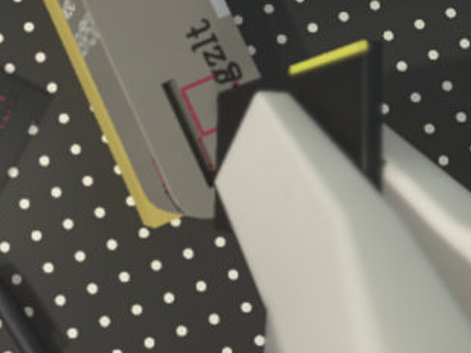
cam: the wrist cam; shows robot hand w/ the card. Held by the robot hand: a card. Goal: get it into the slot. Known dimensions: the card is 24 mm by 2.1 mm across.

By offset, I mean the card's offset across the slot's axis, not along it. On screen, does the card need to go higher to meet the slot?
Yes
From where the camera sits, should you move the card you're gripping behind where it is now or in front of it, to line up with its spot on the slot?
Behind
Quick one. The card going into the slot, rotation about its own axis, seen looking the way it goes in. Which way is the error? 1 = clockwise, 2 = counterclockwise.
1
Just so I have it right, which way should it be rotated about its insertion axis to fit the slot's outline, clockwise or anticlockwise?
Anticlockwise
